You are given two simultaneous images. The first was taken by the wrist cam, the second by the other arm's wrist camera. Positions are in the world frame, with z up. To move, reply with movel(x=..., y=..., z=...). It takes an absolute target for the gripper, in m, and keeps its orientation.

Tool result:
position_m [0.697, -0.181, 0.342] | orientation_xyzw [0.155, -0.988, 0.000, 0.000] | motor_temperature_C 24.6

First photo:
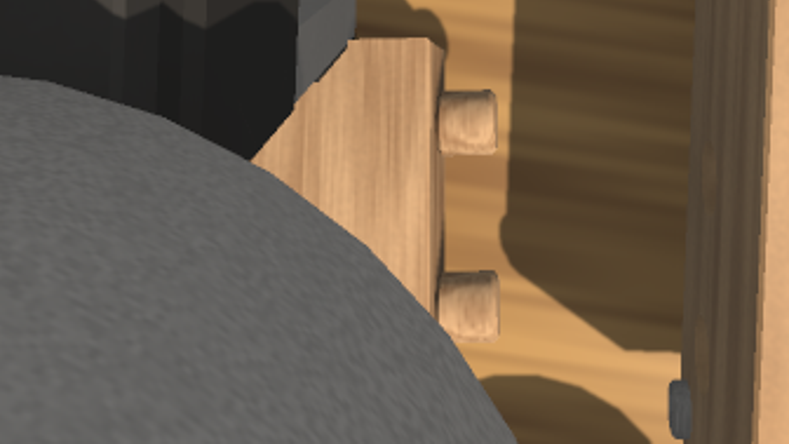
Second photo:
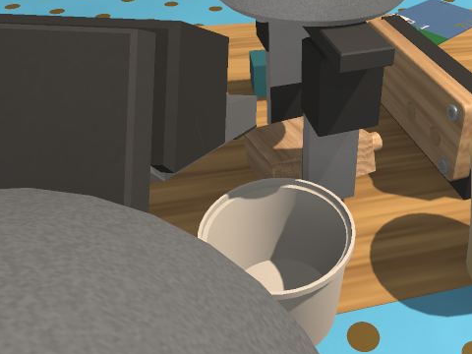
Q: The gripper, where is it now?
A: [0.697, -0.181, 0.342]
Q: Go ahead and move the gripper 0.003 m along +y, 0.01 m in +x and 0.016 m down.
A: movel(x=0.707, y=-0.178, z=0.326)
